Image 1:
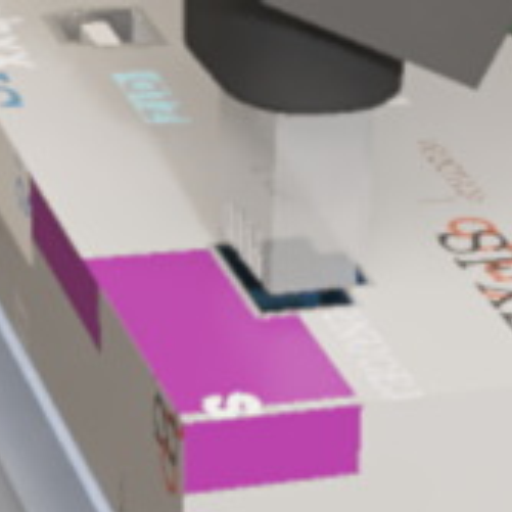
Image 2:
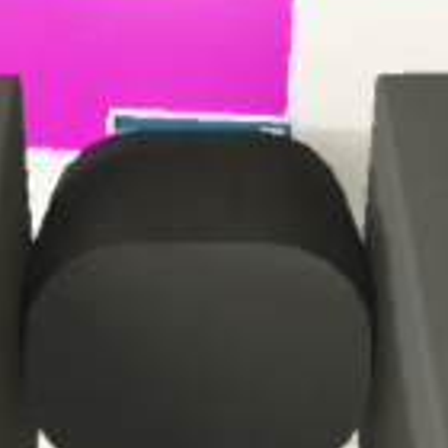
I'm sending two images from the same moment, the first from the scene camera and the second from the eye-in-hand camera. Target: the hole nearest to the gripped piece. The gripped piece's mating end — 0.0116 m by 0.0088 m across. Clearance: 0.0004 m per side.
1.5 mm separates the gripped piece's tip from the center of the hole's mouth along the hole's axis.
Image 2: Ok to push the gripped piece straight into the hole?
Not yet. Roll the gripped piece 3° clockwise, as seen from its tail end. Then guide it straight in.
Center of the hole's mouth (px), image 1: (283, 274)
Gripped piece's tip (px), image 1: (284, 258)
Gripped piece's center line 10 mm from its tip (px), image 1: (289, 133)
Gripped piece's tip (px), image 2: (198, 175)
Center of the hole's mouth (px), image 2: (200, 170)
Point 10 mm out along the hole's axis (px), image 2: (203, 206)
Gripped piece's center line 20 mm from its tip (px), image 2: (198, 262)
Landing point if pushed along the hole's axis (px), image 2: (197, 170)
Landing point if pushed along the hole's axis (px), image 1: (284, 275)
